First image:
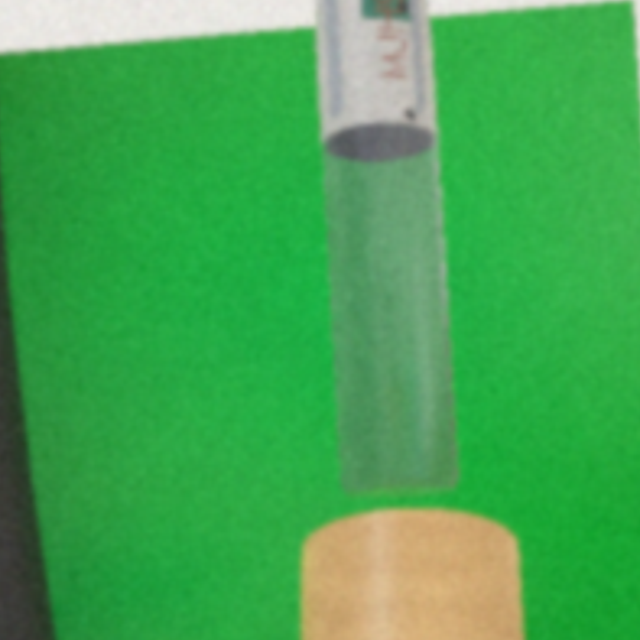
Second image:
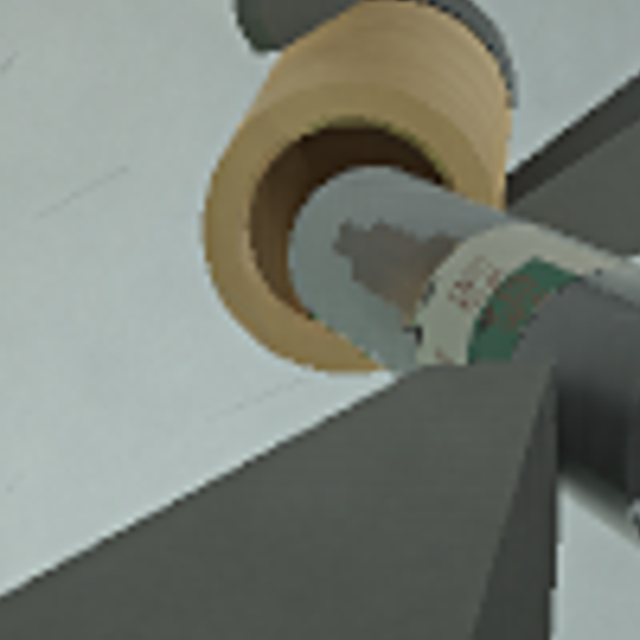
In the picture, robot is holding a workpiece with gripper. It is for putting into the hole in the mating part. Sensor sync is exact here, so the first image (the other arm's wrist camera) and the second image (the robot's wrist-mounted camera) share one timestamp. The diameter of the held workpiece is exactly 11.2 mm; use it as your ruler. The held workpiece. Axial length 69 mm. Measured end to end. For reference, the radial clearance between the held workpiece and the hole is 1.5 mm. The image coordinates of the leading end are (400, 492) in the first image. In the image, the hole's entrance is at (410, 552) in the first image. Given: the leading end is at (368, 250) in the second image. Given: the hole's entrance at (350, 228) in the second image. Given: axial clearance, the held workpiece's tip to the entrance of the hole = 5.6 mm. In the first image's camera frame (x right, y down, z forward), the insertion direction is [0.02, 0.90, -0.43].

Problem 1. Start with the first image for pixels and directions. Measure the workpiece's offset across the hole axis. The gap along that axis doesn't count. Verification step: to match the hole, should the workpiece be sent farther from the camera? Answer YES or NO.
YES

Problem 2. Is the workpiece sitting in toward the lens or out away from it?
in

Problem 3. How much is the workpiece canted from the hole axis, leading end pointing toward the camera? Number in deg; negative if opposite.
-19.5

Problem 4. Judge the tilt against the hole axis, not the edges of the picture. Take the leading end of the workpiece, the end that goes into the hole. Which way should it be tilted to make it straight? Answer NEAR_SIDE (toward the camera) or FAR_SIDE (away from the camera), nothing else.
NEAR_SIDE

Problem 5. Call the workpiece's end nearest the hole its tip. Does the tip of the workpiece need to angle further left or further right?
Further left

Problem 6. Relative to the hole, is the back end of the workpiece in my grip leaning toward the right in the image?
No
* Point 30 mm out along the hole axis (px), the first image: (404, 285)
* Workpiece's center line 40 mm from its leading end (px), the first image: (376, 89)
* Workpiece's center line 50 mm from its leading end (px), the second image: (606, 379)
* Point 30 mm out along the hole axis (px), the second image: (303, 368)
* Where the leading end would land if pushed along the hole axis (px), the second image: (375, 227)
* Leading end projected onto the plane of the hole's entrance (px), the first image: (401, 546)
